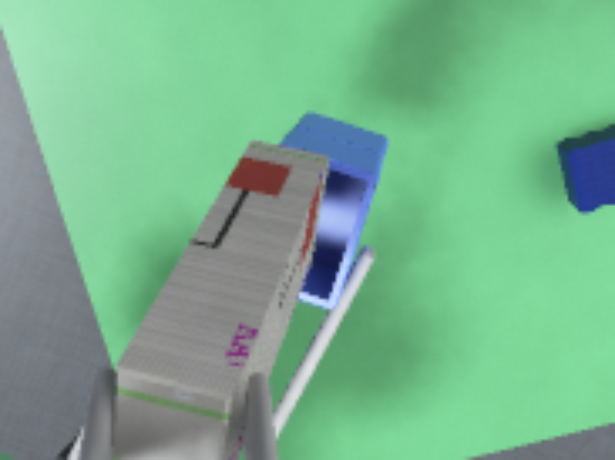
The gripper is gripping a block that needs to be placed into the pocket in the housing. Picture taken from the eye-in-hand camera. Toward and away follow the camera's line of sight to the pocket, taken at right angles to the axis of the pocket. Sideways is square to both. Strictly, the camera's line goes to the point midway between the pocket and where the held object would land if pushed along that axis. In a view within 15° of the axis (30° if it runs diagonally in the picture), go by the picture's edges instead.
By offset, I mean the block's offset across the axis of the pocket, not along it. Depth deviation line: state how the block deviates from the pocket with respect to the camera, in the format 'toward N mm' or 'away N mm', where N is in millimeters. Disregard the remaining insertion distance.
toward 4 mm

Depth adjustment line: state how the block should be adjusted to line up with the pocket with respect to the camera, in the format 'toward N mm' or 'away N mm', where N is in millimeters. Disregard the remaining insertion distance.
away 4 mm

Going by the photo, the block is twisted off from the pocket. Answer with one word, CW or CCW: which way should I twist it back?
CW

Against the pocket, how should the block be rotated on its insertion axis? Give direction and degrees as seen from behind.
Clockwise 6.2°

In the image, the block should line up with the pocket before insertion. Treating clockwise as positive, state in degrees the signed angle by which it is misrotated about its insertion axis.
-6.2°

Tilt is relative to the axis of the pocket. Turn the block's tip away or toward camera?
away

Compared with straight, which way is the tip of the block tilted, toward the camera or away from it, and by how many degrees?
Toward the camera, 12.1°

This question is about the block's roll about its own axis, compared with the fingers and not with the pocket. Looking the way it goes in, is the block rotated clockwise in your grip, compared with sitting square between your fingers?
Yes

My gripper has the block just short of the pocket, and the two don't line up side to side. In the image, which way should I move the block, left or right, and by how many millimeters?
Right, 7 mm
